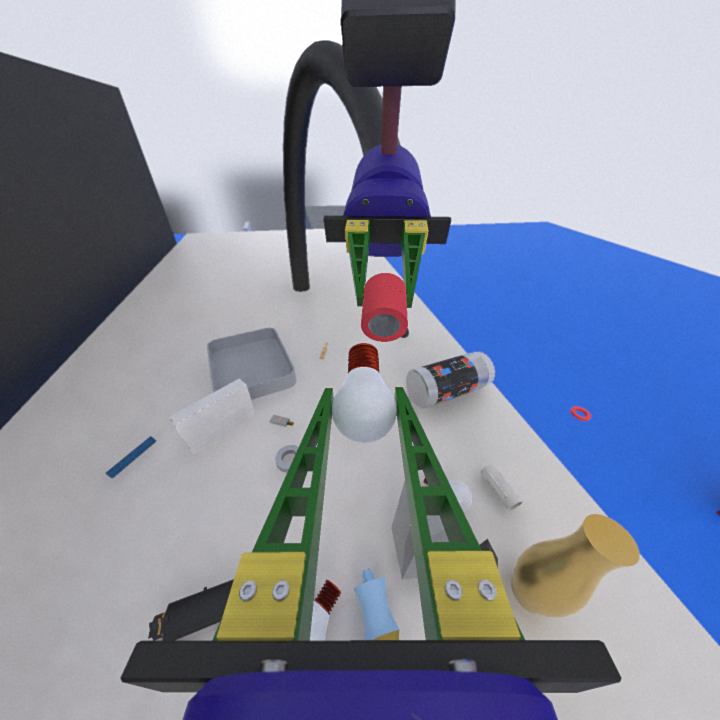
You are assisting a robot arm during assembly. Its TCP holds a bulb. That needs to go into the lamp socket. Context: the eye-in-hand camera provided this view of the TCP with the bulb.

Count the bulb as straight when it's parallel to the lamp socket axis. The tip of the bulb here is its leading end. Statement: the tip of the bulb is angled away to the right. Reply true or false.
false
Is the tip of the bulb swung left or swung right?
It's swung left.
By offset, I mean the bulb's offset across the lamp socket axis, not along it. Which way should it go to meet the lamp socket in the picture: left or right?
Right
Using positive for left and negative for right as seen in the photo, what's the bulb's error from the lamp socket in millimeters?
+11 mm
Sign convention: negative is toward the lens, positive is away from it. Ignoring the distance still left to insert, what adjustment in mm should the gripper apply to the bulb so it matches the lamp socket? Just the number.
-10
